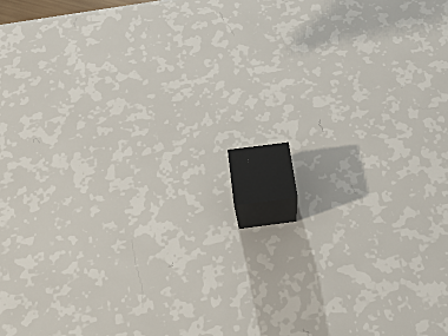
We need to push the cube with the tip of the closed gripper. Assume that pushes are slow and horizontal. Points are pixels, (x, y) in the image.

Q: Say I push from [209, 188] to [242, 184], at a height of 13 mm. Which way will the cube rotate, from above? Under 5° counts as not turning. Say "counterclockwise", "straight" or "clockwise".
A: clockwise
